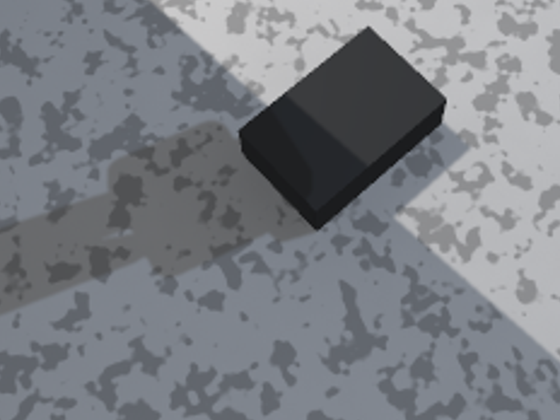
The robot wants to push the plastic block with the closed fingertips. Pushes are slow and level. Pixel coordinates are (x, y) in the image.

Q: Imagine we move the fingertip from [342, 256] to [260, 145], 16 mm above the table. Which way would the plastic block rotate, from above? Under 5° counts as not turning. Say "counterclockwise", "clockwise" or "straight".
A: clockwise
